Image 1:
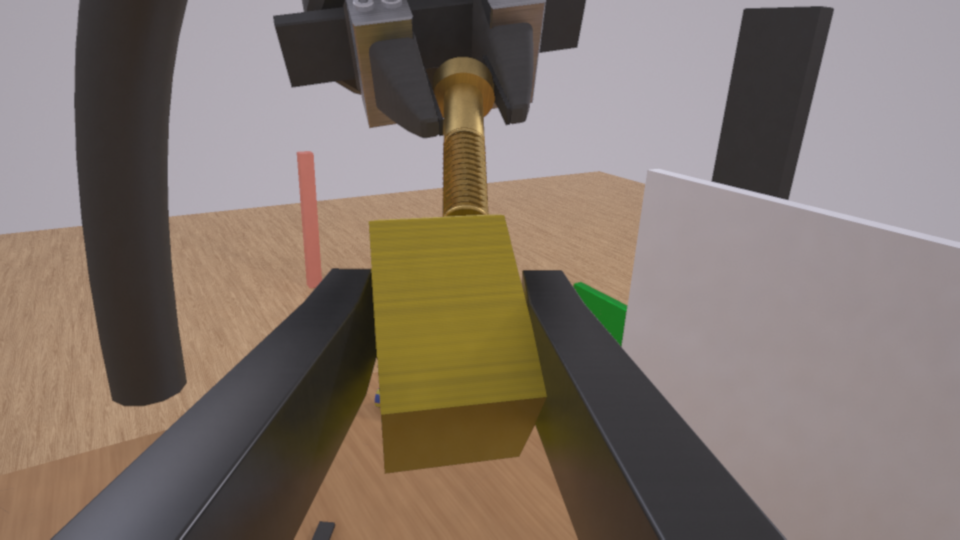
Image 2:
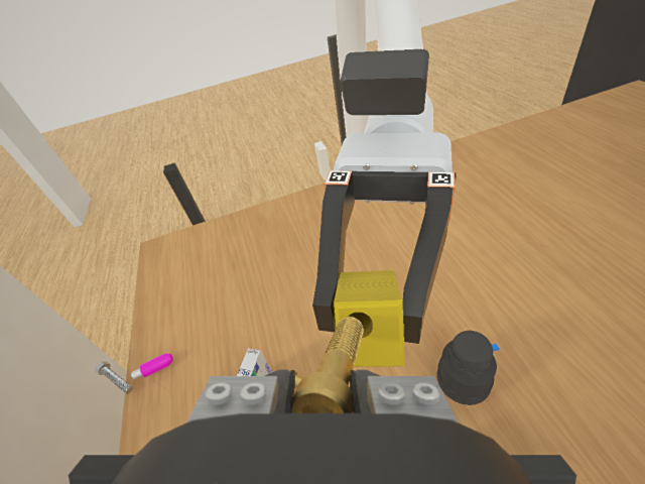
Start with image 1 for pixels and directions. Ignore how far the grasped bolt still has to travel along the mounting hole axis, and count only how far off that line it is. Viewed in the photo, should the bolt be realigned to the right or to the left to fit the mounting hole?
Left

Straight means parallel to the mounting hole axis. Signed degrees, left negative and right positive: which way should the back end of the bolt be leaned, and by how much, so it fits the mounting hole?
-7°

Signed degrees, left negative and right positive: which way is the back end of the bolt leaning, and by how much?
+7°
